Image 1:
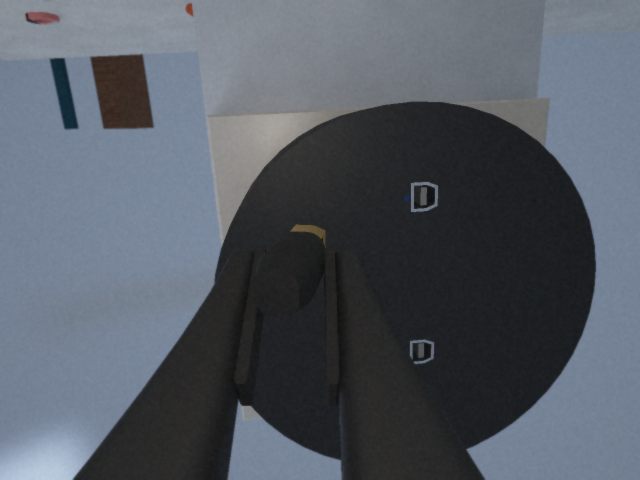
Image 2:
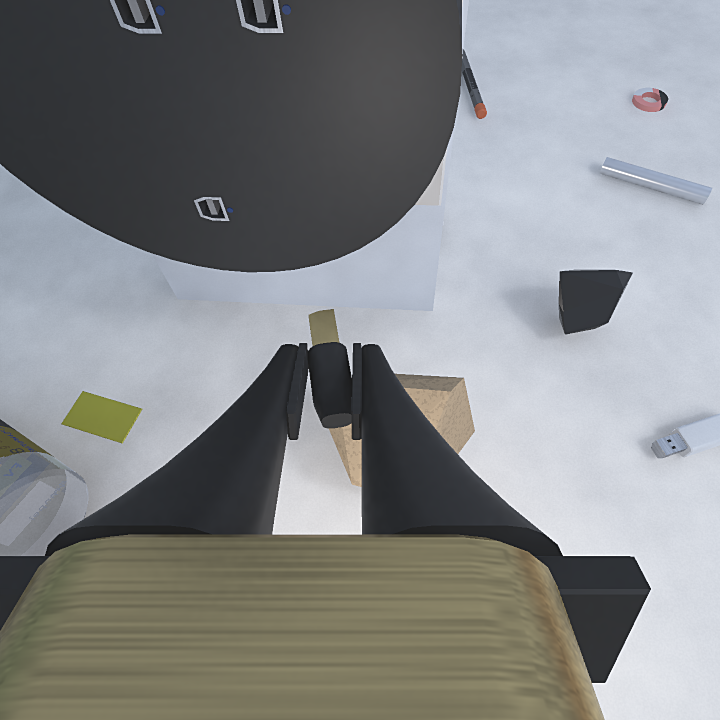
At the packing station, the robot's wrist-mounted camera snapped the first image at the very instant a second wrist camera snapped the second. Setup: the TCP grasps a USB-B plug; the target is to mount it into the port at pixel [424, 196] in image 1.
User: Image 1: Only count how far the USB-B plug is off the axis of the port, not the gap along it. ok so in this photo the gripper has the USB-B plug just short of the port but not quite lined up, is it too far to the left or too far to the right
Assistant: too far to the left
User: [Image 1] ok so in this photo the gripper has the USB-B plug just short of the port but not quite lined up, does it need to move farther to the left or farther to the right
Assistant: farther to the right
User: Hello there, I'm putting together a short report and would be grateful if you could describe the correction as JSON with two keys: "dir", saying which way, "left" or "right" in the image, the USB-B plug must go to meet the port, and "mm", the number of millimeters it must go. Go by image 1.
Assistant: {"dir": "right", "mm": 44}
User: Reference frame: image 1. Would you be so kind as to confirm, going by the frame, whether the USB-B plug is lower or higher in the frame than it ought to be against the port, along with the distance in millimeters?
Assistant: Lower, 3 mm
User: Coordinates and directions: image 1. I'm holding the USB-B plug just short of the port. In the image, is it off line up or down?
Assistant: down
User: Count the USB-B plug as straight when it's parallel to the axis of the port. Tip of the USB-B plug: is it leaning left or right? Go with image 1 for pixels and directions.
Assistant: Right.
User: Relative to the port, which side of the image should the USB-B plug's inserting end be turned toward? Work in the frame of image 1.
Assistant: Left
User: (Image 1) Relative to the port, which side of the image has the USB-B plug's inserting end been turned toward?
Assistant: Right
